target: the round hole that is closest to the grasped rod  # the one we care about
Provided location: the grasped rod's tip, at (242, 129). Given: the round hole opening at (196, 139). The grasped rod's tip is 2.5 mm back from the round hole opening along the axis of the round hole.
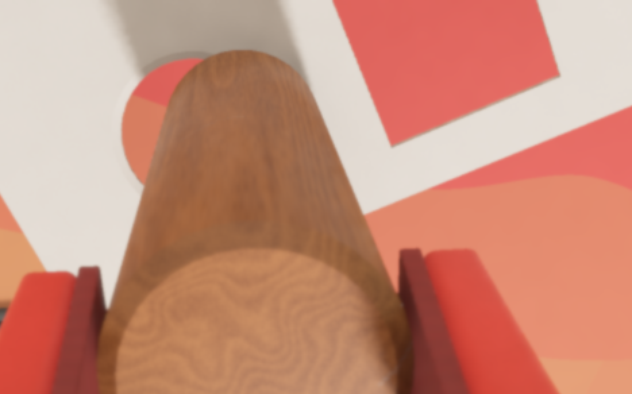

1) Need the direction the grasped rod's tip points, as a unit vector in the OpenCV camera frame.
[-0.04, -0.43, 0.90]
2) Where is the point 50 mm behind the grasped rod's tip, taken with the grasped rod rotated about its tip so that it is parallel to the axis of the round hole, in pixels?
(221, 221)
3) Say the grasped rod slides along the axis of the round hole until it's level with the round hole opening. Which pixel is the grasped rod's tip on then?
(243, 125)
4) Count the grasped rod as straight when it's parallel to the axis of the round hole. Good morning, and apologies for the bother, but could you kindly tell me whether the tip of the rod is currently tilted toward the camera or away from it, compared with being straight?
Away
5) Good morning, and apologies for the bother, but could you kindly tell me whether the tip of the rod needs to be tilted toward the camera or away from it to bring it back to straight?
Toward
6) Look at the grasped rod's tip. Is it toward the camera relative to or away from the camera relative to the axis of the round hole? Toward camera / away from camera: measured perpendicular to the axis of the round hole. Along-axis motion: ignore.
toward
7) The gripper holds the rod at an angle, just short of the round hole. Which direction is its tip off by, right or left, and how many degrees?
Left, 3 degrees
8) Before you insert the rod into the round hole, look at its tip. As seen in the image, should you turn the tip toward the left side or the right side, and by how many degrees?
The right side, 3 degrees
